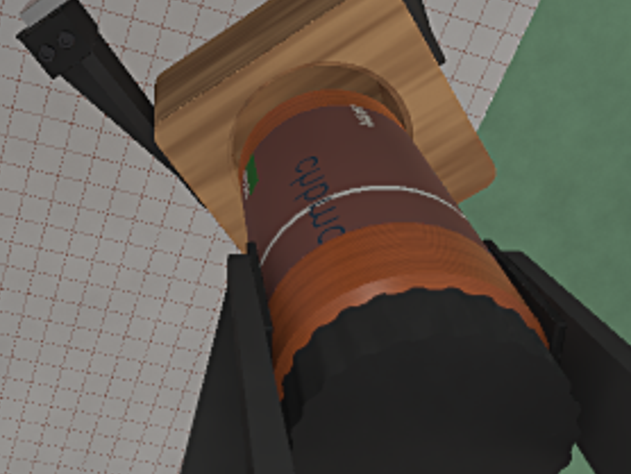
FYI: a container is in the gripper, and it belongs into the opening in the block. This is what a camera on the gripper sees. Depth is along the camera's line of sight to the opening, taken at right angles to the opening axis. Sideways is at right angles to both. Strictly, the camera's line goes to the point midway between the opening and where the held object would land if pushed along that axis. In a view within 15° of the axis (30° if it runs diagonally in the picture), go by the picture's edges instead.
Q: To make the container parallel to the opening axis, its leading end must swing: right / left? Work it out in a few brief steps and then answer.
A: Leading end at [323, 166]
50 mm back along its center line: [360, 261]
If it were straight, that would be at [367, 257]
The difference has a component of 7.9 px left
At about 4.19 px/mm, that's 7.9 / 4.19 = 1.9 mm
Its back end leans asin(1.9 / 50) = 2° that way, so its leading end points right
Answer: Left

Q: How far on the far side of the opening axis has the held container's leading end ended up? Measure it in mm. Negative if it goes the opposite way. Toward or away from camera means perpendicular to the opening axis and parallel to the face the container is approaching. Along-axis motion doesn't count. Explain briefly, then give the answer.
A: Leading end at [323, 166], opening at [320, 151]
Gap along the axis ≈ 17.3 mm
Pushed straight in, it lands at [312, 143]
Its miss has a component of 9.9 px towards the camera
Scale that way ≈ 2.71 px/mm
Offset = 9.9 / 2.71 = 3.7 mm
Answer: -3.7

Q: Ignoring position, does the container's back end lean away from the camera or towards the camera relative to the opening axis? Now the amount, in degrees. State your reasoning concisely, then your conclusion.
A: If it were straight, the container would be seen about 29° from end-on
It's seen about 29° from end-on
Its back end leans 29 - 29 = 0°
Answer: 0°

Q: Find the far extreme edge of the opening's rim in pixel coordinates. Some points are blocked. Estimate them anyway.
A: [353, 218]

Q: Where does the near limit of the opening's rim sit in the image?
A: [284, 77]

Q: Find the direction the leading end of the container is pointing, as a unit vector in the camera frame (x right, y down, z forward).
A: [-0.01, -0.43, 0.90]

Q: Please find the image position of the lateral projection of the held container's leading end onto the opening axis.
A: [331, 174]
